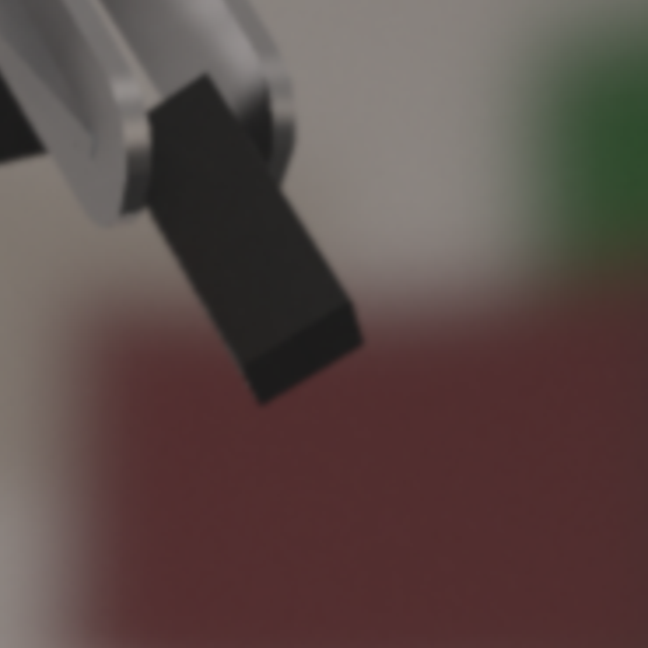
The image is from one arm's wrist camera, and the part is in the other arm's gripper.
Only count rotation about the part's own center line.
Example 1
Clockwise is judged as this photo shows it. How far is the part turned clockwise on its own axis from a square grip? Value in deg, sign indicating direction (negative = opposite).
-31
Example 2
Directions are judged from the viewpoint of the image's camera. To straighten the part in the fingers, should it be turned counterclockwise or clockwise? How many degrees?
Clockwise, 31 deg
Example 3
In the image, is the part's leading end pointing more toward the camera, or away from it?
Toward
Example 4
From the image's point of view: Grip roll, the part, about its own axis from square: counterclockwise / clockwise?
Counterclockwise
